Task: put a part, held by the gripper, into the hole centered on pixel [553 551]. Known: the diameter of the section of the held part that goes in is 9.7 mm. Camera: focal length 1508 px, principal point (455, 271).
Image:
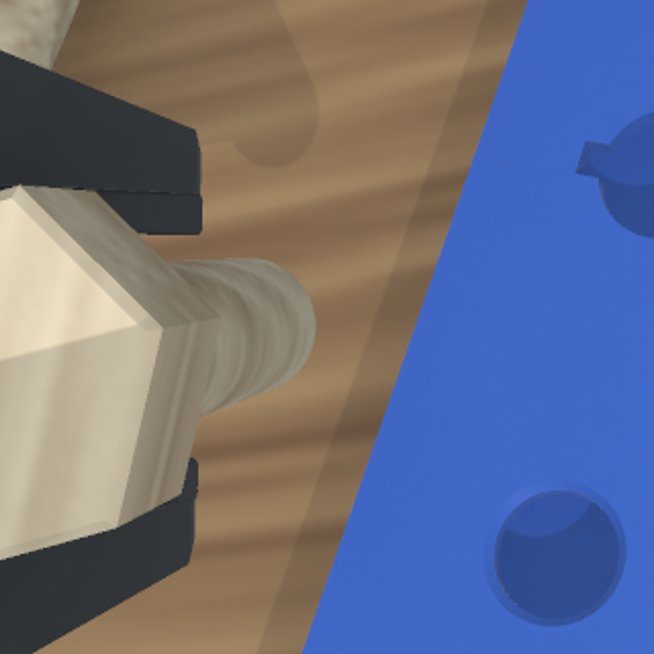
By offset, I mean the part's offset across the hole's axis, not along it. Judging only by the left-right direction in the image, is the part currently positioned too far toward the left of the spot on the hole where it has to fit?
Yes
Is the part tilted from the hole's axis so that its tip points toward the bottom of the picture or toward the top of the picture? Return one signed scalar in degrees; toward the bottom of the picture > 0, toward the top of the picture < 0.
-24
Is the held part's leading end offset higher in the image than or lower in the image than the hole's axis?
higher
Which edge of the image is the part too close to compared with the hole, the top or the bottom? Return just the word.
top
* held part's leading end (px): (249, 325)
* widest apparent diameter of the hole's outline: 130 px
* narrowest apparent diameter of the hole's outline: 123 px
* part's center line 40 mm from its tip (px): (7, 376)
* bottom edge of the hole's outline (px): (555, 617)
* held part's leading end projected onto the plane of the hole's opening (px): (353, 407)
